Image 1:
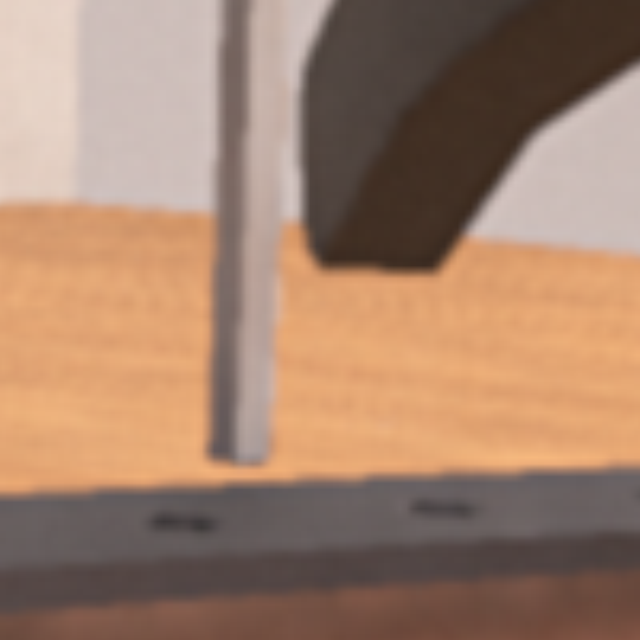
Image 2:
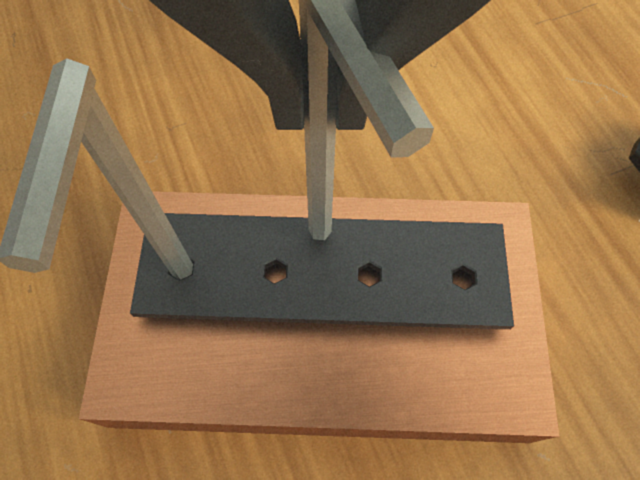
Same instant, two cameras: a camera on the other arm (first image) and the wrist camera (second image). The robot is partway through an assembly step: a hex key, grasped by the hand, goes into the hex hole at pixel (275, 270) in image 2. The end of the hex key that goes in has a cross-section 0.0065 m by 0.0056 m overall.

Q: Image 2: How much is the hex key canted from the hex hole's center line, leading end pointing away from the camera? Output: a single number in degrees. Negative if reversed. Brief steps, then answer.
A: Leading end at [319, 231]
50 mm back along its center line: [319, 126]
If it were straight, that would be at [319, 126]
The difference has a component of 0.0 px nearer to the camera
At about 4.09 px/mm, that's 0.0 / 4.09 = 0.0 mm
Its tail end leans asin(0.0 / 50) = 0° that way
So: 0
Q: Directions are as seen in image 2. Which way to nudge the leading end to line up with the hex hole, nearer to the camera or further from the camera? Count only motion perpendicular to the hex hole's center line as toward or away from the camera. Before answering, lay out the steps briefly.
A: Image 2: leading end at [319, 231], hex hole at [275, 270]
Image 1: leading end at [238, 461], hex hole at [180, 521]
Let g be the gap along the axis, d the offset away from image 2's camera, and s the offset to the right in image 2
s ≈ 13.7 mm
In image 2 it looks 8.4 mm out along the axis: 0.37 g + 0.92 d - 0.11 s = 8.4
In image 1 it looks 5.6 mm out along the axis: 0.98 g + 0.14 d + 0.11 s = 5.6
Solving: g = 2.8 mm, d = 9.6 mm
So: nearer
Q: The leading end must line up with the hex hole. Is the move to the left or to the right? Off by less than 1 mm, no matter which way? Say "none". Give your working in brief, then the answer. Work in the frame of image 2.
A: Leading end at [319, 231], hex hole at [275, 270]
Gap along the axis ≈ 2.8 mm
Pushed straight in, it lands at [319, 235]
Its miss has a component of 48.0 px to the right
Scale that way ≈ 3.51 px/mm
Offset = 48.0 / 3.51 = 13.7 mm
So: left
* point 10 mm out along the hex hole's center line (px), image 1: [184, 402]
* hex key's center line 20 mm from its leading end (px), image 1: [247, 237]
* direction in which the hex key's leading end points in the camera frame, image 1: [-0.01, 0.96, 0.28]
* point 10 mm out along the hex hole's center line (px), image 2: [272, 256]
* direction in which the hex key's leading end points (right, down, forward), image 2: [0.00, 0.41, 0.91]
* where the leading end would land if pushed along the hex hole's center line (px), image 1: [237, 492]
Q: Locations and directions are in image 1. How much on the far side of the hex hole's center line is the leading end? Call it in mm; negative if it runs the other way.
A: 15.9
